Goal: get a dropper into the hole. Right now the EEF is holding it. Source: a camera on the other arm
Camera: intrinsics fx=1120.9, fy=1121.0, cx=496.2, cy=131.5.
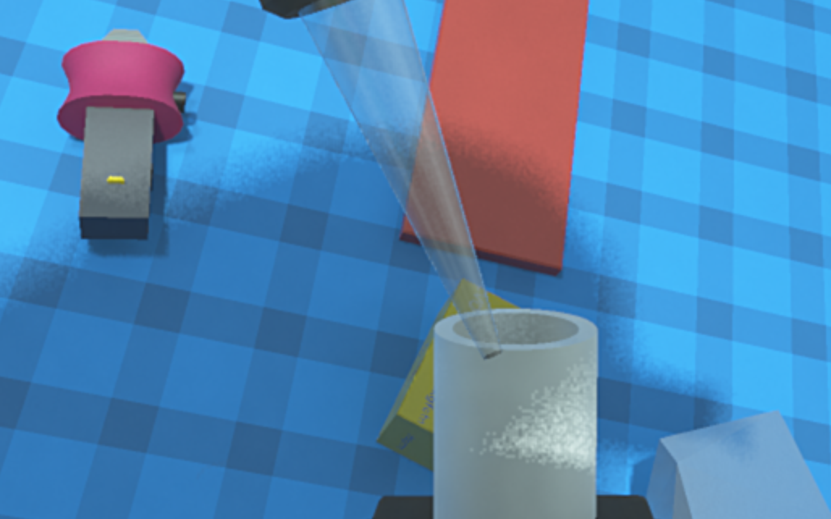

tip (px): (492, 354)
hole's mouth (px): (515, 327)
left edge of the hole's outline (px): (452, 327)
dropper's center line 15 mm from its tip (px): (404, 134)
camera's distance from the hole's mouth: 8.5 cm
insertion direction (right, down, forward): [0.00, 1.00, 0.08]
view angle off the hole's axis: 76°
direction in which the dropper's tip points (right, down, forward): [0.37, 0.93, 0.05]
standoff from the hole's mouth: 2 mm
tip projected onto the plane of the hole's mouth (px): (492, 379)
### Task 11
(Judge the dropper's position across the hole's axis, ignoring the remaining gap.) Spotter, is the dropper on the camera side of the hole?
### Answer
Yes
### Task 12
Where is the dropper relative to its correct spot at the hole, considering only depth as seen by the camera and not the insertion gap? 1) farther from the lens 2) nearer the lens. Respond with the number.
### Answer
2
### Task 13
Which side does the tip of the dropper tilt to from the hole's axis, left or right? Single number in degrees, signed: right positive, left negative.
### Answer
22
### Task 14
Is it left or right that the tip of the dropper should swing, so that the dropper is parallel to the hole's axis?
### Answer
left
